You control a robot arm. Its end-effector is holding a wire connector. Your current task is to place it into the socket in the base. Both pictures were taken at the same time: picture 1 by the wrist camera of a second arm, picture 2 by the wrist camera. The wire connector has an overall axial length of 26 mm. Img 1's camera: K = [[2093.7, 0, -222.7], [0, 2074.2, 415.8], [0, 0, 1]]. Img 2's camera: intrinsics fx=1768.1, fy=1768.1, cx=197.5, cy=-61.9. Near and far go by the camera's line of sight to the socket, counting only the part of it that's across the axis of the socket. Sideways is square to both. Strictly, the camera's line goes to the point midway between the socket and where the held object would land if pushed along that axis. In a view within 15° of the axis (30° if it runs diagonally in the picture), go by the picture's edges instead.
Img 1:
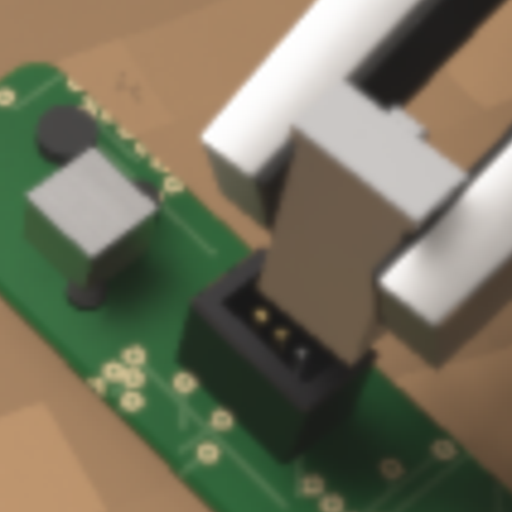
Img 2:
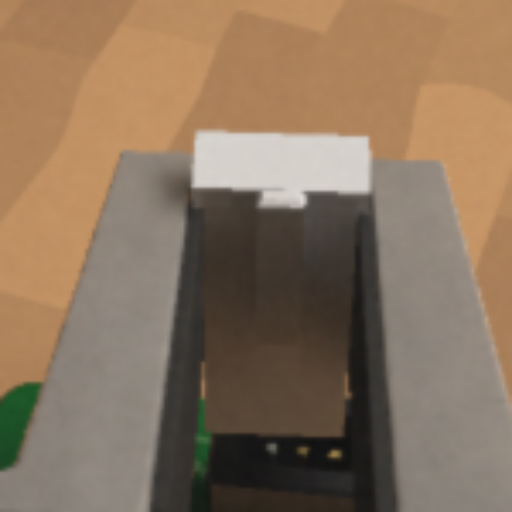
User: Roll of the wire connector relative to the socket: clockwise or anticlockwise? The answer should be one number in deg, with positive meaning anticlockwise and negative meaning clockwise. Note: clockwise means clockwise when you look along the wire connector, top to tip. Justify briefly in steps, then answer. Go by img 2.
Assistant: Across its tip, its midline runs from (206,408) to (342,413)
Matched to the socket, that would run from (206,404) to (342,417)
So it's rolled about 4° anticlockwise
Final answer: 4
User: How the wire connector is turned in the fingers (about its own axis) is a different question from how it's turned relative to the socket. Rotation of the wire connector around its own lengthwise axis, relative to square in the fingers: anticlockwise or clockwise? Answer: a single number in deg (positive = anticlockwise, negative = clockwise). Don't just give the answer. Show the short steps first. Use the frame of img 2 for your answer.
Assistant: Across its tip, its midline runs from (206,408) to (342,413)
Square in the fingers, that would run from (206,407) to (342,413)
So it's rolled about 0°
Final answer: 0
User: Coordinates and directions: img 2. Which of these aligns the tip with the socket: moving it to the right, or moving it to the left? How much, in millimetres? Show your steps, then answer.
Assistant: Tip at (274,410), socket at (303,439)
Gap along the axis ≈ 4.9 mm
Pushed straight in, it lands at (273,448)
Its miss has a component of 30.4 px to the left
Scale that way ≈ 12.67 px/mm
Offset = 30.4 / 12.67 = 2.4 mm
Final answer: right, 2.4 mm
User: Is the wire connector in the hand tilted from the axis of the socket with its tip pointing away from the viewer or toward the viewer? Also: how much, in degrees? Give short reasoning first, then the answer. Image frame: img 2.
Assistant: If it were straight, the wire connector would be seen about 36° from end-on
It's seen about 38° from end-on
Its top leans 38 - 36 = 2° away from the viewer, so its tip points toward the viewer
Final answer: toward, 2 degrees
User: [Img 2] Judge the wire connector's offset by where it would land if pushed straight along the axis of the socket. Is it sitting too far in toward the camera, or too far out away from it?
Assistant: Too far in toward the camera
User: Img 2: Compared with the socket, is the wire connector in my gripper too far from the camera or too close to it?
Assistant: It's too close to the camera.
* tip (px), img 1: (323,309)
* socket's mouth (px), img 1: (284,325)
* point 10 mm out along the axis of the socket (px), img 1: (304,269)
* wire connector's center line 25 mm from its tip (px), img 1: (374,158)
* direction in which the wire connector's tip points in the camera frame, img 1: [0.08, 0.41, 0.91]
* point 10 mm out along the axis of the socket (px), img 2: (307,360)
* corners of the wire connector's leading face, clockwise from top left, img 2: (207,382), (341,387), (342,440), (204,434)
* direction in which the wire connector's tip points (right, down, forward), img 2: [0.01, 0.80, 0.60]
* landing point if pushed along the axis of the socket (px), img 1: (312,336)
